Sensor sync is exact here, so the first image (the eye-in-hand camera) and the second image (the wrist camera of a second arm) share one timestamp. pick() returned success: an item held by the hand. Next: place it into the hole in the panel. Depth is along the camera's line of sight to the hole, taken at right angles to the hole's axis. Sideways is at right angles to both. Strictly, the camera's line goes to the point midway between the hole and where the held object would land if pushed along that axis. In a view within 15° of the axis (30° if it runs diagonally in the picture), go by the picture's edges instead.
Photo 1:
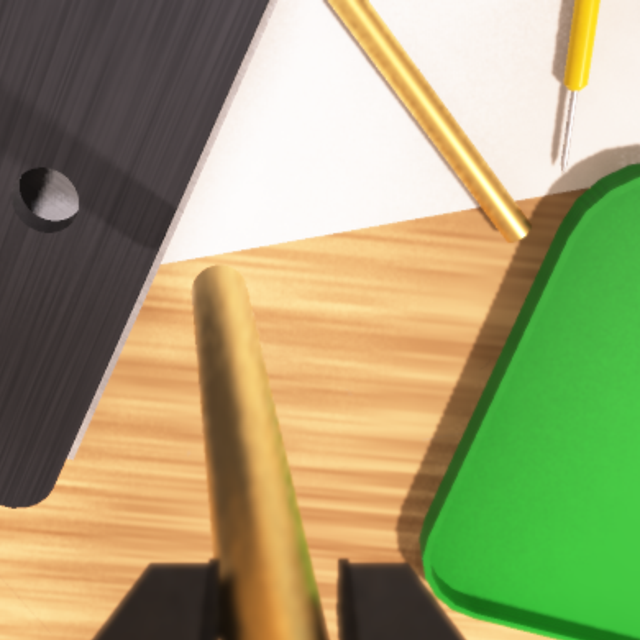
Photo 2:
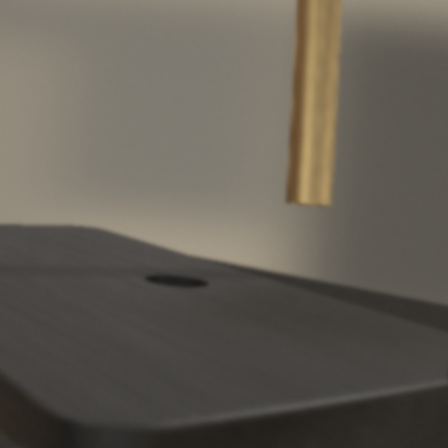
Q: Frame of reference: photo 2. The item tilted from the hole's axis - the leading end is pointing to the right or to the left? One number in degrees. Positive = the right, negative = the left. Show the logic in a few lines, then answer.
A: Leading end at (308, 204)
30 mm back along its center line: (316, 52)
If it were straight, that would be at (322, 50)
The difference has a component of 4.5 px to the left
At about 5.12 px/mm, that's 4.5 / 5.12 = 0.9 mm
Its tail end leans asin(0.9 / 30) = 2° that way, so its leading end points to the right
Answer: 2
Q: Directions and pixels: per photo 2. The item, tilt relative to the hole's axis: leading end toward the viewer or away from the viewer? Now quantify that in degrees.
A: 7 degrees toward
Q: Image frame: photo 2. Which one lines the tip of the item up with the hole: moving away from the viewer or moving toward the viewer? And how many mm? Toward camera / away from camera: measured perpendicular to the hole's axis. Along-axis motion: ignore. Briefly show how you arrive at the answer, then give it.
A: Photo 2: leading end at (308, 204), hole at (176, 281)
Photo 1: leading end at (219, 292), hole at (45, 200)
Let g be the gap along the axis, d the offset away from photo 2's camera, and s the offset to the right in photo 2
s ≈ 22.6 mm
In photo 2 it looks 17.0 mm out along the axis: 0.98 g + 0.17 d - 0.01 s = 17.0
In photo 1 it looks -2.2 mm out along the axis: 0.36 g - 0.81 d + 0.46 s = -2.2
Solving: g = 13.8 mm, d = 21.7 mm
Answer: 21.7 mm toward
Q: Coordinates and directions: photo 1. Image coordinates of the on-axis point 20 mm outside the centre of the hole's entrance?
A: (21, 242)
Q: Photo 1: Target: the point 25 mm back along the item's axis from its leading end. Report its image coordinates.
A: (228, 346)
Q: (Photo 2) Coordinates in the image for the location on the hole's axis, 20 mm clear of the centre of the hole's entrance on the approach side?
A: (186, 165)
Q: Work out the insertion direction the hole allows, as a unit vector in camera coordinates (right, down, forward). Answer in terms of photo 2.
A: [-0.09, 0.99, 0.13]
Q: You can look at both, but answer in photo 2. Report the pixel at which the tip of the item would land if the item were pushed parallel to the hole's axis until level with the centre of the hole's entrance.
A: (301, 274)
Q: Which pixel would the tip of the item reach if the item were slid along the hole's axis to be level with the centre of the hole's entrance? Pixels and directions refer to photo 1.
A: (223, 261)
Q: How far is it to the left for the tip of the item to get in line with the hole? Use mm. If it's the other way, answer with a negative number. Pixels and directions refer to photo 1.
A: 31.4
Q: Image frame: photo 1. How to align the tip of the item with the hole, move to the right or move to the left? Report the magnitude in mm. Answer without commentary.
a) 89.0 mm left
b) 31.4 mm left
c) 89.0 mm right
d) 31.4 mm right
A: b
